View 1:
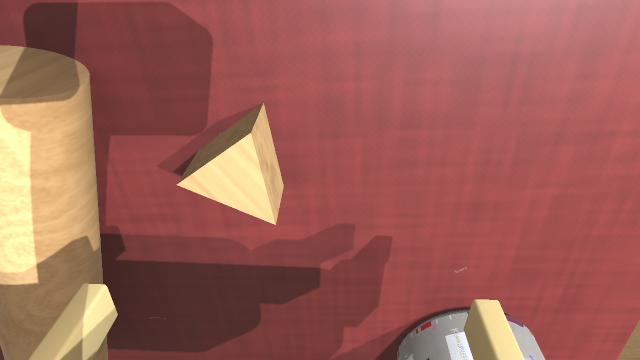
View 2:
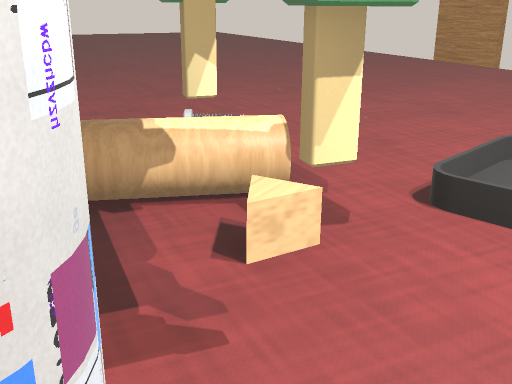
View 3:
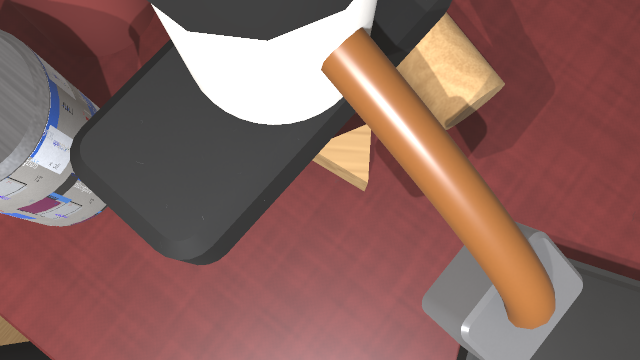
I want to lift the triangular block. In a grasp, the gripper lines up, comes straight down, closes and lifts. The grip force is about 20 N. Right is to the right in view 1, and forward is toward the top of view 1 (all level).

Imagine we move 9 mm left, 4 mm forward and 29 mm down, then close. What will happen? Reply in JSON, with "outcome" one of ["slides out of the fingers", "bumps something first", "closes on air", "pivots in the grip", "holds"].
{"outcome": "closes on air"}

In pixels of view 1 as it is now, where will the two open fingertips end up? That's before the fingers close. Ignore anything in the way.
(125, 225) and (420, 236)

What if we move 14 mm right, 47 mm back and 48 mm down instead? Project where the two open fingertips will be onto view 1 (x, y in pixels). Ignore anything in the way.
(220, 286) and (446, 295)
